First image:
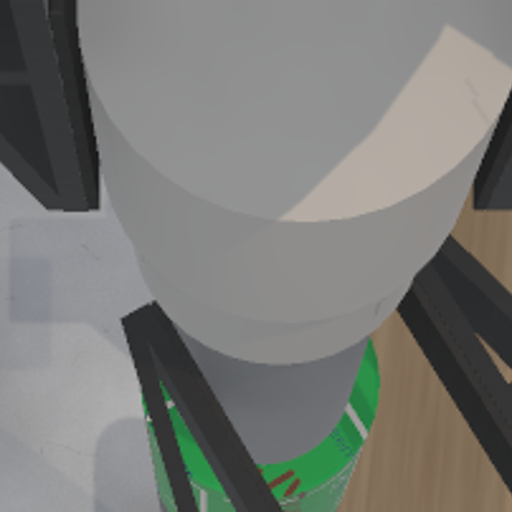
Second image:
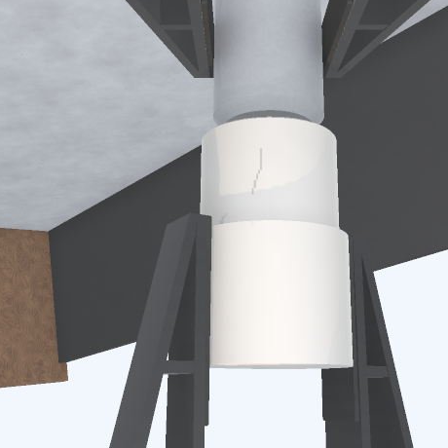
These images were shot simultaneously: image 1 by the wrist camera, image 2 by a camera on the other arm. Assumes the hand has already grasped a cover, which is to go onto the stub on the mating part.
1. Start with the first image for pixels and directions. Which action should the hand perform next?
It's lined up and straight, so guide it straight on.
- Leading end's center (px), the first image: x=278, y=222
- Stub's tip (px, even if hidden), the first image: x=276, y=233
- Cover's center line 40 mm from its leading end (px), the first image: x=302, y=5
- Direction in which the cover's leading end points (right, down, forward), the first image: [-0.02, 0.12, 0.99]
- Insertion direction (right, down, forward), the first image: [-0.02, 0.12, 0.99]
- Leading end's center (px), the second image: x=268, y=142
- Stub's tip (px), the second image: x=268, y=128
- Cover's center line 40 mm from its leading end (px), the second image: x=270, y=365
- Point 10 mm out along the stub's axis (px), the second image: x=268, y=179
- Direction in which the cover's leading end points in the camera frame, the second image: [0.01, -0.97, 0.25]
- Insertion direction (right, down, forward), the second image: [0.01, -0.97, 0.25]
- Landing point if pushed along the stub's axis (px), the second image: x=268, y=128
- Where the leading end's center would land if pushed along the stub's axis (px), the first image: x=276, y=233
